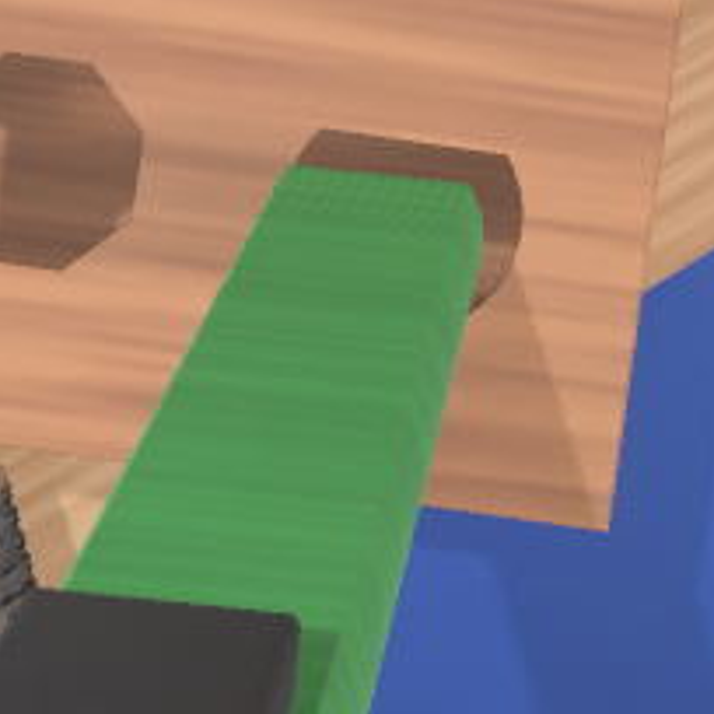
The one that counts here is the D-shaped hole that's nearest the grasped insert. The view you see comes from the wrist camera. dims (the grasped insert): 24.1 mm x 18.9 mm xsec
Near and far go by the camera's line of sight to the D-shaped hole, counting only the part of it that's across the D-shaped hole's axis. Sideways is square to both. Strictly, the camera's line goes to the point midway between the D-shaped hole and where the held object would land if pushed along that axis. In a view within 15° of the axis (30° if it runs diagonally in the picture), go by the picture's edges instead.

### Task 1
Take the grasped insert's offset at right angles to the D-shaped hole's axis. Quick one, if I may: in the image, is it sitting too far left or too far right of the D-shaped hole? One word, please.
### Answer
left
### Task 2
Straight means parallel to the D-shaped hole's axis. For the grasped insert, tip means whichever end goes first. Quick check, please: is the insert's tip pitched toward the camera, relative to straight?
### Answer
Yes
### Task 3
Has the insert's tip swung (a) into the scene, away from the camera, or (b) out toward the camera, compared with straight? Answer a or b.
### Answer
b
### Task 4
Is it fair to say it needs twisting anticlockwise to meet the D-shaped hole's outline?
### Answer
No
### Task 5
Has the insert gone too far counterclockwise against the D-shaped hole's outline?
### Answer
Yes
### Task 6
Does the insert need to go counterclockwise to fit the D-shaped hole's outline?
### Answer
No
